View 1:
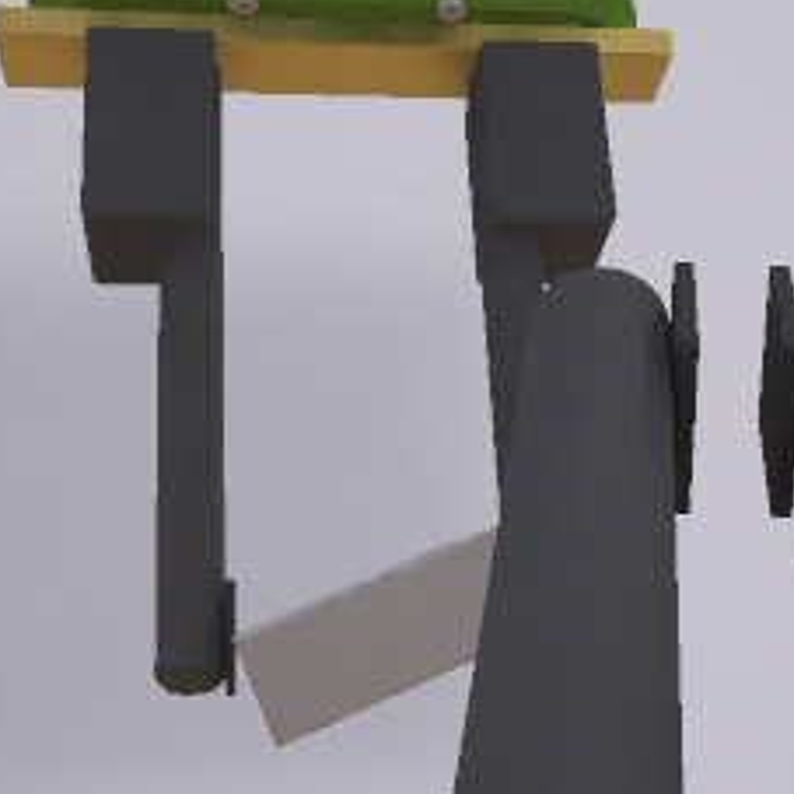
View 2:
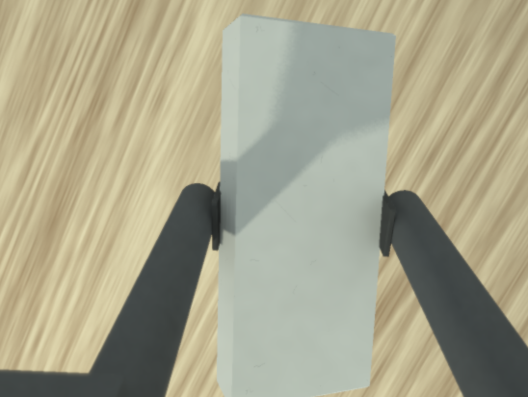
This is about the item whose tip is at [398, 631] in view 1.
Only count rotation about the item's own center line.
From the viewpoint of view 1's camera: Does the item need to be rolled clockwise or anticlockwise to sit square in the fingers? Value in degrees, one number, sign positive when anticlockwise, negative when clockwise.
-21
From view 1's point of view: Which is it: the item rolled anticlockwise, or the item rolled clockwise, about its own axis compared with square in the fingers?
anticlockwise
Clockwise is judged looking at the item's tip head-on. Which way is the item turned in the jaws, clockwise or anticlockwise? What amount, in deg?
anticlockwise, 21°
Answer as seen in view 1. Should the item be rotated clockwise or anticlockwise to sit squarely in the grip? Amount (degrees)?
clockwise, 21°
